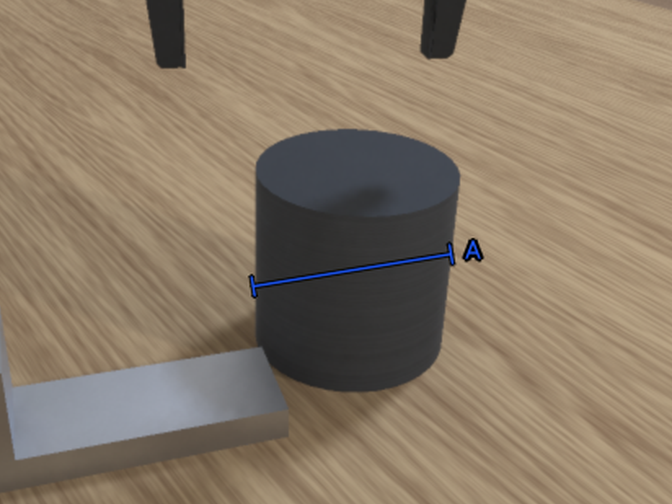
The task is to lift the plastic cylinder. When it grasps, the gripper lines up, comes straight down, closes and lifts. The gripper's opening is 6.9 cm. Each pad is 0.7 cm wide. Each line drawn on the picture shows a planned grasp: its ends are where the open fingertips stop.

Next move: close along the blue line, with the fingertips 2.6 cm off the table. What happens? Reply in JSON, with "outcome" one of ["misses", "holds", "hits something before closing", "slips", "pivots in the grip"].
{"outcome": "holds"}
